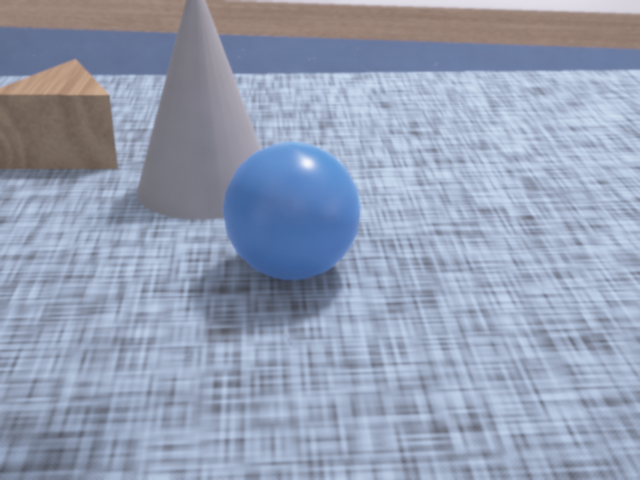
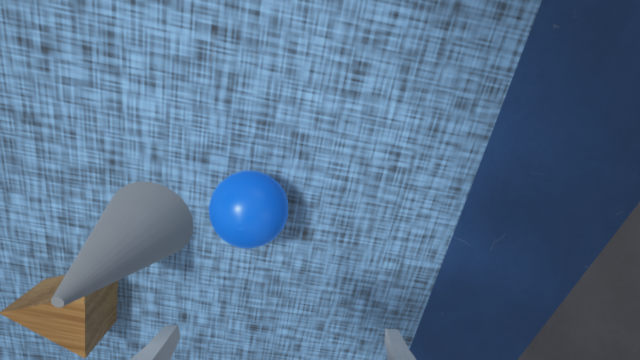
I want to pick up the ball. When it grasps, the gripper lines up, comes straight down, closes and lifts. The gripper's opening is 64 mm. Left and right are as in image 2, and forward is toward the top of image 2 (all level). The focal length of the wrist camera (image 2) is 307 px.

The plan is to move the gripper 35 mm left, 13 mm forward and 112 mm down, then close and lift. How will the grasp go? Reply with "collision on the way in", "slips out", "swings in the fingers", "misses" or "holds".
slips out
